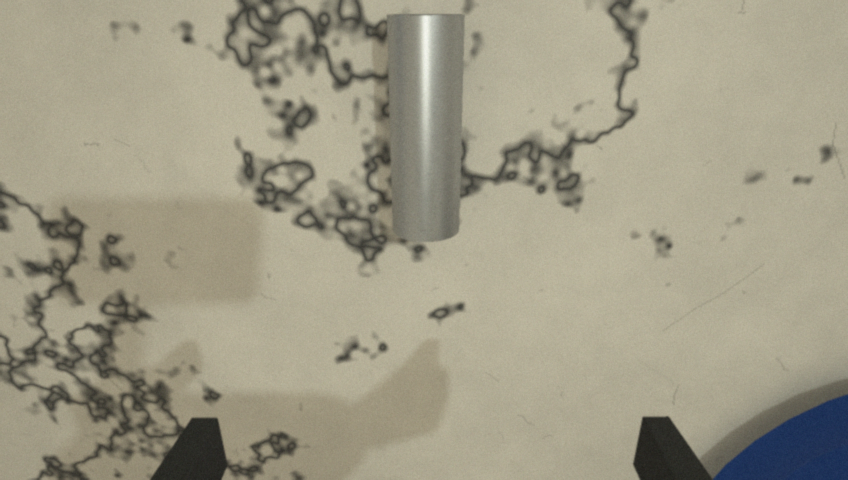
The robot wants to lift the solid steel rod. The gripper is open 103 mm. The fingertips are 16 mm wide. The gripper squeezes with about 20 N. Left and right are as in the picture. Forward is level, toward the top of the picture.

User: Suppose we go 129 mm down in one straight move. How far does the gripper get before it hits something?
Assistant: All the way
